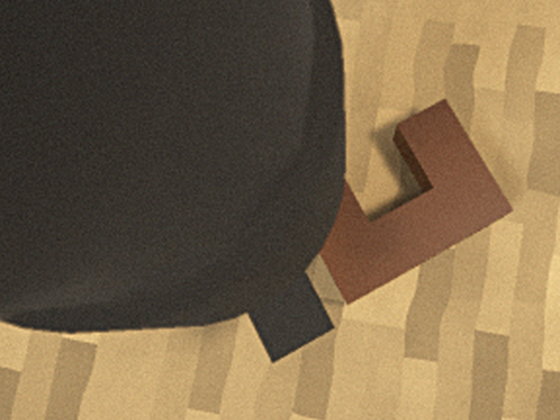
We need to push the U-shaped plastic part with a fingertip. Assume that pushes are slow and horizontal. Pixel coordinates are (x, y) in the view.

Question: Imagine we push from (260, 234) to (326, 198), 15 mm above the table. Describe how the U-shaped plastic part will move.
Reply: It slides, and turns clockwise by about 10° (seen from above).
